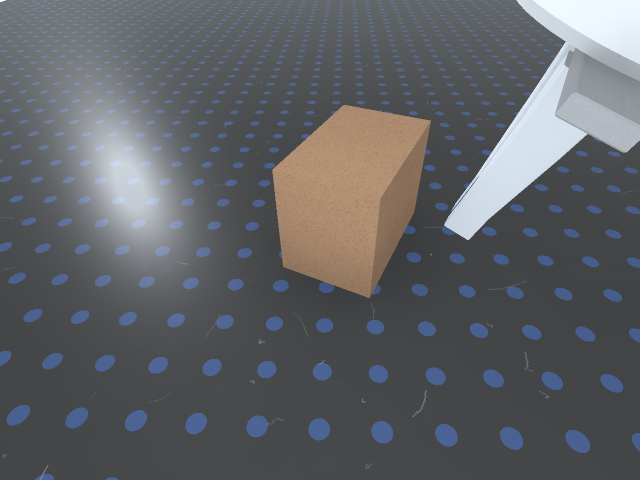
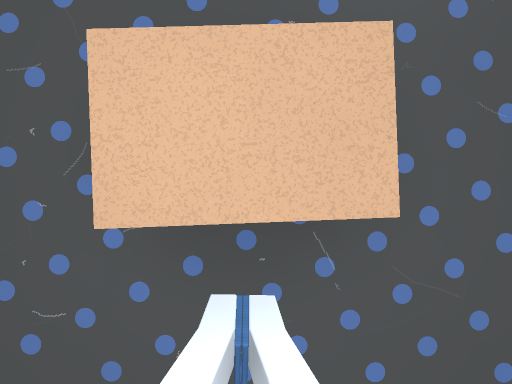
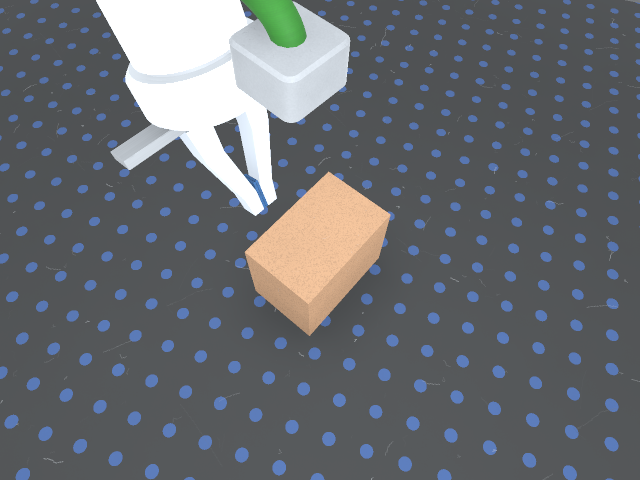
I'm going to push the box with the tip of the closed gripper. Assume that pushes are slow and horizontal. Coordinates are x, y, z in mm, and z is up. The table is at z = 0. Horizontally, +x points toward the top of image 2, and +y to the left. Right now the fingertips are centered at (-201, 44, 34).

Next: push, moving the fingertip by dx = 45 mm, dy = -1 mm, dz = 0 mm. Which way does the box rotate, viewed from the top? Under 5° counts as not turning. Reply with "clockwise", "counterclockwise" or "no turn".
no turn

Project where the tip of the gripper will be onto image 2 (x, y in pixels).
(245, 172)
